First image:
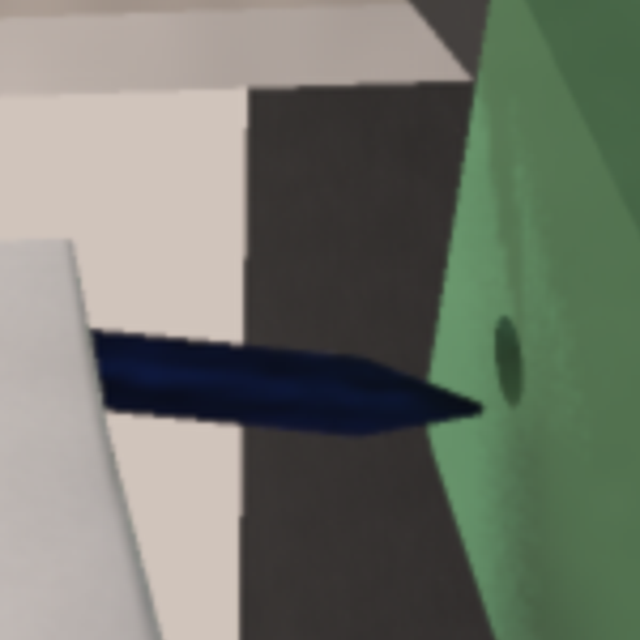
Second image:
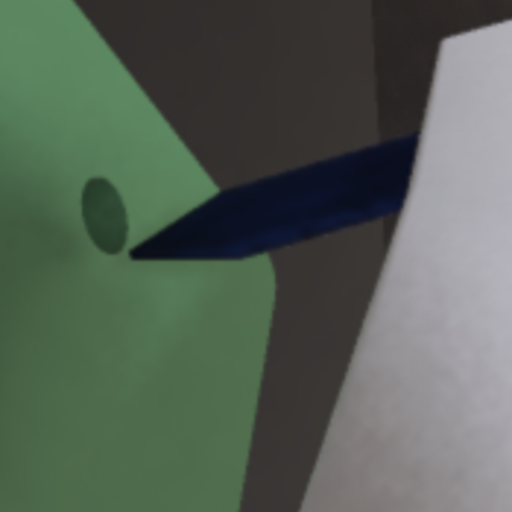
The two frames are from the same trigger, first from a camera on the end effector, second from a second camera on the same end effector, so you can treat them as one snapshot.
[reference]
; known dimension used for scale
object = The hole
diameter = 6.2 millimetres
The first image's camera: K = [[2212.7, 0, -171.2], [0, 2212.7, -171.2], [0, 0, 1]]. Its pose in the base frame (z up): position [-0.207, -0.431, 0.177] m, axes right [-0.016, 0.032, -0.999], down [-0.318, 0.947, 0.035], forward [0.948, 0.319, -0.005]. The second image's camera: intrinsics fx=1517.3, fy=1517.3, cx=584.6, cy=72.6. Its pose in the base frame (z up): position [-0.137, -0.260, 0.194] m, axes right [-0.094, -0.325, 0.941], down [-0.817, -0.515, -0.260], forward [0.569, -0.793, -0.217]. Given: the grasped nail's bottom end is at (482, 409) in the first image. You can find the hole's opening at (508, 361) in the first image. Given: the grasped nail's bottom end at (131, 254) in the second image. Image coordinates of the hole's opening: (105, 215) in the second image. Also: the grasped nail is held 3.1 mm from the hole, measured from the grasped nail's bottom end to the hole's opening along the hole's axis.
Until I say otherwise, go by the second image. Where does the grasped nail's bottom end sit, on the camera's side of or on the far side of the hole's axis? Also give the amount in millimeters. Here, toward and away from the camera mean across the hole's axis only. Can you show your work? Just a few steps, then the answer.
The second image: tip at (131, 254), hole at (105, 215)
The first image: tip at (482, 409), hole at (508, 361)
Let g be the gap along the axis, d the offset away from the second image's camera, and s the offset downward in the second image
s ≈ 3.4 mm
In the second image it looks 1.1 mm out along the axis: 0.86 g + 0.51 d - 0.01 s = 1.1
In the first image it looks 3.1 mm across the axis (down is positive): -1.0 d - 0.03 s = 3.1
Solving: g = 3.2 mm, d = -3.2 mm
Answer: 3.2 mm to the camera's side
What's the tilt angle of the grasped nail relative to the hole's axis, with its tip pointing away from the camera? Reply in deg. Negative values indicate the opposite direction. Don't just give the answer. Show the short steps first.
If it were straight, the grasped nail would be seen about 60° from end-on
It's seen about 67° from end-on
Its back end leans 67 - 60 = 7° away from the camera, so its tip points towards the camera
Answer: -7
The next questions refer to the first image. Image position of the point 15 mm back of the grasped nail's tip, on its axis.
(256, 386)
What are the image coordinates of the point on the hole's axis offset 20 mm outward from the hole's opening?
(217, 371)
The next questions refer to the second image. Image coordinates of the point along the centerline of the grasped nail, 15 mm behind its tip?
(320, 198)
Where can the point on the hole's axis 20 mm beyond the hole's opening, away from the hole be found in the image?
(340, 150)
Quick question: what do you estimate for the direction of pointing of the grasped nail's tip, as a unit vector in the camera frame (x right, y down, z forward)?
[-0.95, 0.29, 0.08]
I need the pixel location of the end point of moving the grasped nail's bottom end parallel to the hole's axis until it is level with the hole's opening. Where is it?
(94, 264)
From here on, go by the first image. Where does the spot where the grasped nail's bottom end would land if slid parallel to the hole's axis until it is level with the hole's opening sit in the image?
(529, 407)
